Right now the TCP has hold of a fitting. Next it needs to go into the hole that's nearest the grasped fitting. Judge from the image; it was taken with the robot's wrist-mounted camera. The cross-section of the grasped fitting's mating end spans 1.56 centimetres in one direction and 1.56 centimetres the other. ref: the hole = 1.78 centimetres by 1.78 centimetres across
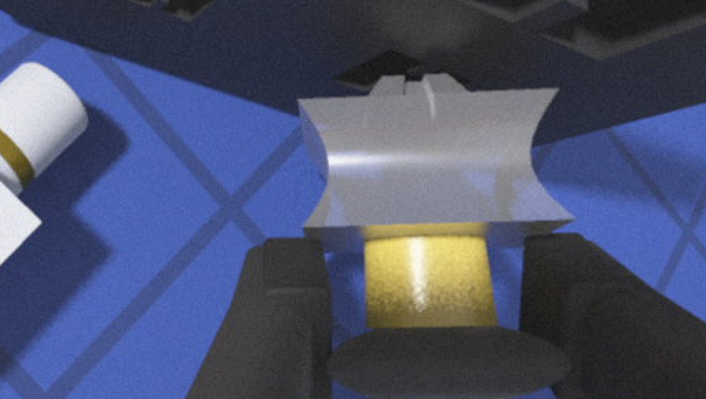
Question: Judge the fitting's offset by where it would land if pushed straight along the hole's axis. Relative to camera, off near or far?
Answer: Near

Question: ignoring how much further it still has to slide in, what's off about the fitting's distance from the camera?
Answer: it's too close

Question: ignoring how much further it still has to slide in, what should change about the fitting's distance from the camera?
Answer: make it farther

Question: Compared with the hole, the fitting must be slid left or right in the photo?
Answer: Left

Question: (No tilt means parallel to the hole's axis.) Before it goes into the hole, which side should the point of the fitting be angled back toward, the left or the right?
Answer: It should be angled back toward the right.

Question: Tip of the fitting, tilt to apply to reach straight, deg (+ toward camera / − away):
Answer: -5°

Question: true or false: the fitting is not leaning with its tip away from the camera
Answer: true
